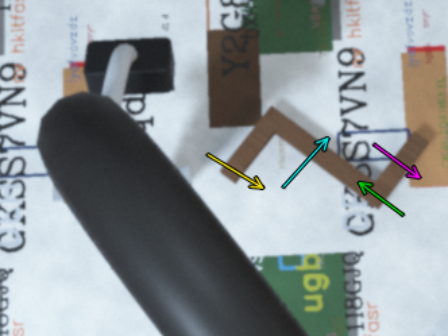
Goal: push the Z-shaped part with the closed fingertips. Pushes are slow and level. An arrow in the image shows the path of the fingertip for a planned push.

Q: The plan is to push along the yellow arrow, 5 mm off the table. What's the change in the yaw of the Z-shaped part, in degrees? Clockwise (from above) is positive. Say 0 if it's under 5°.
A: -15
